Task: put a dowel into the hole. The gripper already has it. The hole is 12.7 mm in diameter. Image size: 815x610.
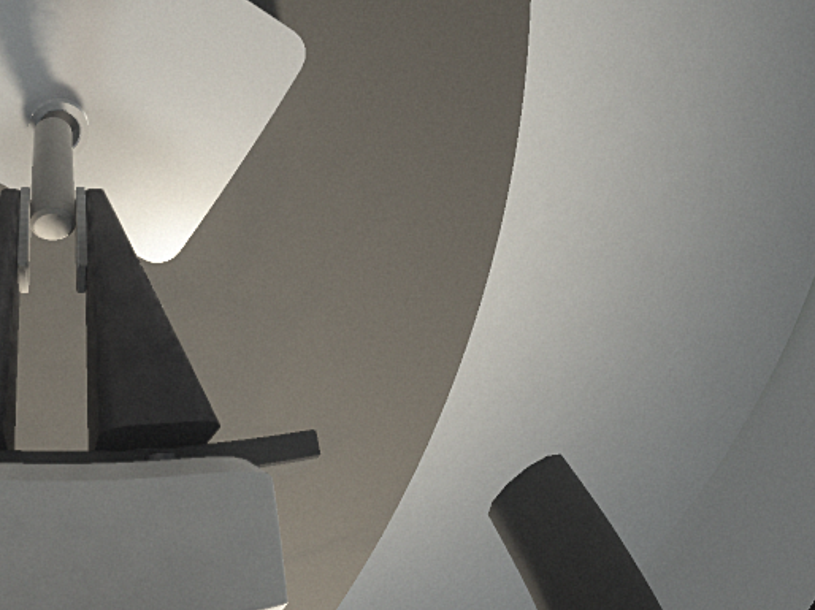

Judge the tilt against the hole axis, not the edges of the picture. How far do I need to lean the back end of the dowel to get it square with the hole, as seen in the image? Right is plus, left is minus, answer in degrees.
-6°
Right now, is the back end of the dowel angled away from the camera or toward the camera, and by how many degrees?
Away from the camera, 18 degrees
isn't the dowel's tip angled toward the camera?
yes
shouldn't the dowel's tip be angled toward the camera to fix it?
no
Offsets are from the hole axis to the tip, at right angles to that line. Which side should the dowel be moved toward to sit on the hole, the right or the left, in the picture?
right
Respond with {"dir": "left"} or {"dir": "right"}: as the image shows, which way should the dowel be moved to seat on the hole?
{"dir": "right"}
